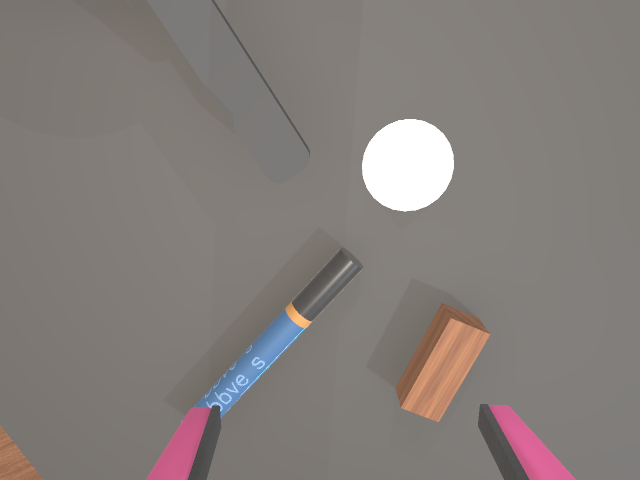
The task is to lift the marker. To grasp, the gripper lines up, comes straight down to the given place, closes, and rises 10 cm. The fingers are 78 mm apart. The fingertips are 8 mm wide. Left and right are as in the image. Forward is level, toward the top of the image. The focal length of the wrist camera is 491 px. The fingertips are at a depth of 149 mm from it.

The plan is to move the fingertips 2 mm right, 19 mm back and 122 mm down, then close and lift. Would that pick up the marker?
Yes

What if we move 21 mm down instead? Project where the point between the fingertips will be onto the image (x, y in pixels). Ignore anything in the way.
(345, 376)

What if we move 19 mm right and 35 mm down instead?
(394, 355)

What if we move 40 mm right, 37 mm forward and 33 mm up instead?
(545, 365)
